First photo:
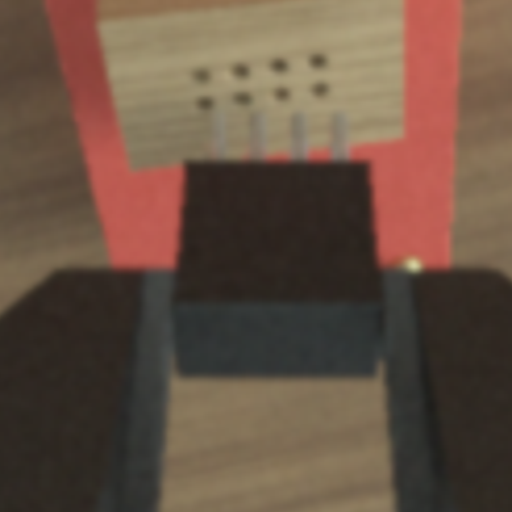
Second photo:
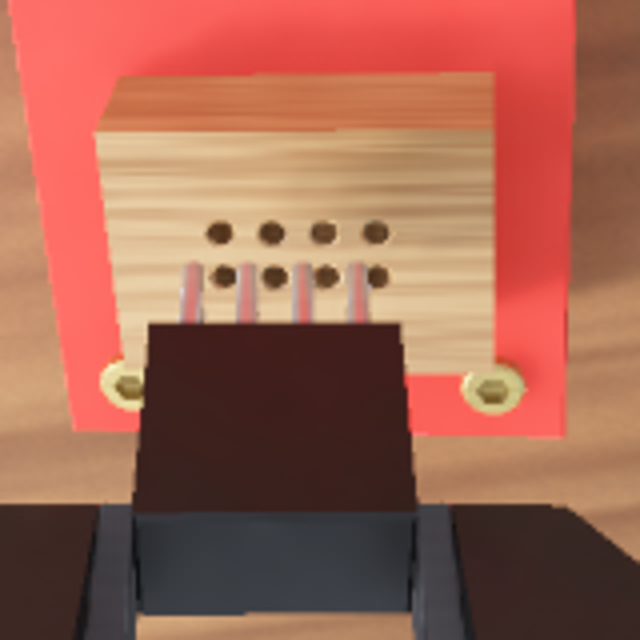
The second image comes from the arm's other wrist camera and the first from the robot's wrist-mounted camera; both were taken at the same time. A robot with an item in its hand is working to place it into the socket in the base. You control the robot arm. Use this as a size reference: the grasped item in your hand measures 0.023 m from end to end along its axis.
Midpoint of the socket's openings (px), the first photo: (259, 84)
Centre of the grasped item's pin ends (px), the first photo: (277, 132)
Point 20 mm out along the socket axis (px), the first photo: (283, 266)
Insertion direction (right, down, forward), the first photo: [-0.11, -0.67, 0.74]
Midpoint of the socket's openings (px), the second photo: (299, 256)
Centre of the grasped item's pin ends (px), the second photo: (275, 290)
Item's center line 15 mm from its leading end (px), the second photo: (274, 457)
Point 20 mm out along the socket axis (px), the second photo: (266, 440)
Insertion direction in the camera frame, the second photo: [0.10, -0.48, 0.87]
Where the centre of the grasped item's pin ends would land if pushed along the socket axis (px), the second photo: (283, 247)
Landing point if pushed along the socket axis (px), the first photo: (271, 88)
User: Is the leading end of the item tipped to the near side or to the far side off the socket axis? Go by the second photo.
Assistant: Near side
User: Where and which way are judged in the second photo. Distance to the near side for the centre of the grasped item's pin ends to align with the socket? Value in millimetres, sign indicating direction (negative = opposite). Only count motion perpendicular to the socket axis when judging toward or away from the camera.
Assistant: -0.5
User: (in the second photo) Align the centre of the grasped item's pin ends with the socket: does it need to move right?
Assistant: Yes
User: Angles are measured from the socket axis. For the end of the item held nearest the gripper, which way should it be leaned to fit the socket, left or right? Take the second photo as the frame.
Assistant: left
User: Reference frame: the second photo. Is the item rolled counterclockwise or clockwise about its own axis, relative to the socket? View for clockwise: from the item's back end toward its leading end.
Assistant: Clockwise
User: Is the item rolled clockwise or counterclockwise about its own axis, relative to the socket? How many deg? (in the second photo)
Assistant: 4.0° clockwise
